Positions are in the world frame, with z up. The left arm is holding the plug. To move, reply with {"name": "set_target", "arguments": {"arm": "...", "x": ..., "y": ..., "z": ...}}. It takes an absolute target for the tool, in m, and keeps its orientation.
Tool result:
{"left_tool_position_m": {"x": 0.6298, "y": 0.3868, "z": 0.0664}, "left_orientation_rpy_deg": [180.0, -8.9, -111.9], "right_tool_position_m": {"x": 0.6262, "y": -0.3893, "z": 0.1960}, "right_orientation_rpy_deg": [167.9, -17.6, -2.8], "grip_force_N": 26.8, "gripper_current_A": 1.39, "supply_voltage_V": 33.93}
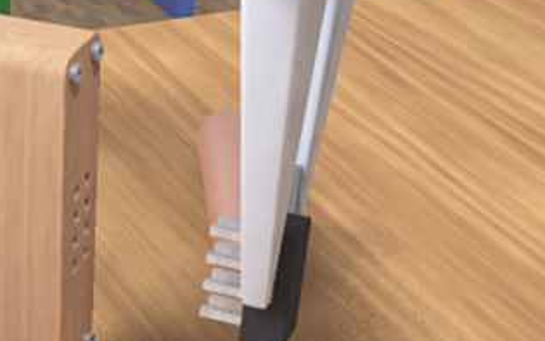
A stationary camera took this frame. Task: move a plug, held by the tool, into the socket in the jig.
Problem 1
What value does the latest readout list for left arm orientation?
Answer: [180.0, -8.9, -111.9]
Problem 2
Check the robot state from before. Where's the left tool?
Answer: {"x": 0.6298, "y": 0.3868, "z": 0.0664}
